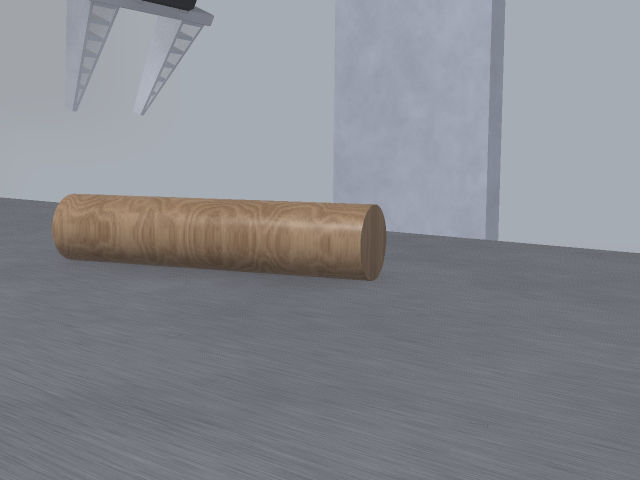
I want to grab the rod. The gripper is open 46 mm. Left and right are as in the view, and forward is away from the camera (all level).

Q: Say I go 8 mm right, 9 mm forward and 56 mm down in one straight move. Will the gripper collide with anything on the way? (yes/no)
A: yes
